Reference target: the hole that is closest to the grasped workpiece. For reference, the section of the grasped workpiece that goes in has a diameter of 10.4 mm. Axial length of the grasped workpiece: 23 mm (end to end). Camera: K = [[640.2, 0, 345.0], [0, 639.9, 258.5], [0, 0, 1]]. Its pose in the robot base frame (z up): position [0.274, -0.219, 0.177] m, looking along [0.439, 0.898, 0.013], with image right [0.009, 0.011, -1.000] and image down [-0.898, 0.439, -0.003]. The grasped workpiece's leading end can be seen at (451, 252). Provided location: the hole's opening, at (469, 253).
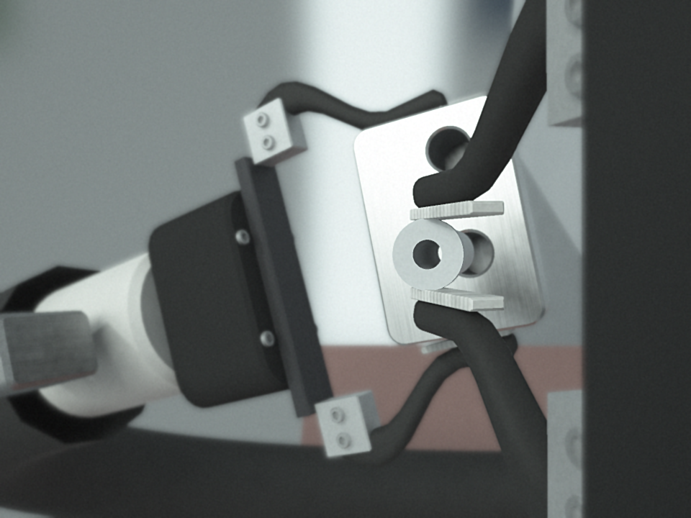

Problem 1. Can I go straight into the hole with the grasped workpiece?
No. Swing the grasped workpiece's tail end 2° toward the top of the picture, pivoting on its tip. Then push it straight in.
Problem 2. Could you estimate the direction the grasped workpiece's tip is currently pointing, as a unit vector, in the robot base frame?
[0.44, 0.83, -0.34]
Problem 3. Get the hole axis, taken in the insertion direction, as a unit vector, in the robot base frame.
[0.41, 0.85, -0.34]
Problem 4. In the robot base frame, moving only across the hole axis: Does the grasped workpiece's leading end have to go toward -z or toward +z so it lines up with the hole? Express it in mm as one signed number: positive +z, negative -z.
-0.2
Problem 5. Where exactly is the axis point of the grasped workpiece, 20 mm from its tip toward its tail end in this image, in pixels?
(430, 254)
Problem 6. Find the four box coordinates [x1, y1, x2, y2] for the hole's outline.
[448, 231, 491, 275]
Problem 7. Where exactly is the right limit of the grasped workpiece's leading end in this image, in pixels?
(474, 252)
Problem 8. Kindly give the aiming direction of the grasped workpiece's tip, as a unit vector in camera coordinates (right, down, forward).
[0.36, -0.03, 0.93]
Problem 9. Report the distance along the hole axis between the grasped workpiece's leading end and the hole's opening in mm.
Hard to tell from nearly end-on: roughly 12 to 30 mm. A side view would settle it.
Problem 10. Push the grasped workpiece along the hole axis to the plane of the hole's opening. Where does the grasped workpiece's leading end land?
(468, 254)
